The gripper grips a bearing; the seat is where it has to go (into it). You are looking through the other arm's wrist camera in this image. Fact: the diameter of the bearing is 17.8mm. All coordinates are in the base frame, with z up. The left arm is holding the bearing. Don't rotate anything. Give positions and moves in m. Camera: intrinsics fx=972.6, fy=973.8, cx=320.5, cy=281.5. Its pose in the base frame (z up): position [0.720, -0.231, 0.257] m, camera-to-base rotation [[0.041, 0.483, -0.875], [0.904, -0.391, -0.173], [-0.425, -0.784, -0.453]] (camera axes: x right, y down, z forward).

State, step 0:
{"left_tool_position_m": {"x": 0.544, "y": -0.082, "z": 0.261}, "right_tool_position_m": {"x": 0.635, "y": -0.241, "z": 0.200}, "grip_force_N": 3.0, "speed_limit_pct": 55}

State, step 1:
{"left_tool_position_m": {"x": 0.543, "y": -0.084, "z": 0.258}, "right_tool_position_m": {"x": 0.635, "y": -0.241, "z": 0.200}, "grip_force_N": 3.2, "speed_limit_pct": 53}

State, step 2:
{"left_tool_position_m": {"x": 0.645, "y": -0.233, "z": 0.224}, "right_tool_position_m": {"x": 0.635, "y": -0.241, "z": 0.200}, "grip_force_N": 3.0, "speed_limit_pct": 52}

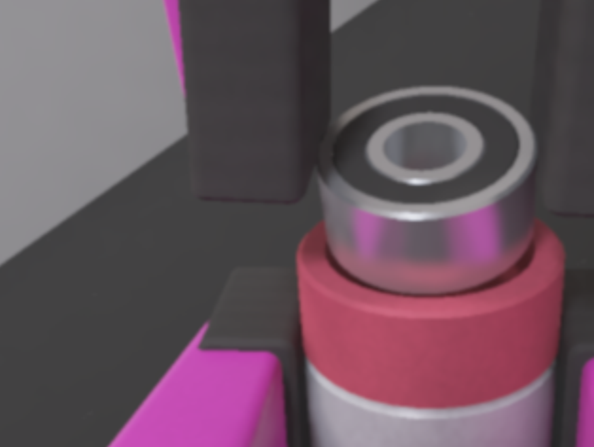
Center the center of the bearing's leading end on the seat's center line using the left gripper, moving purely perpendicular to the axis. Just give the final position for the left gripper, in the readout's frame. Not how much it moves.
{"x": 0.645, "y": -0.233, "z": 0.224}
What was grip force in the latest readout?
3.0 N
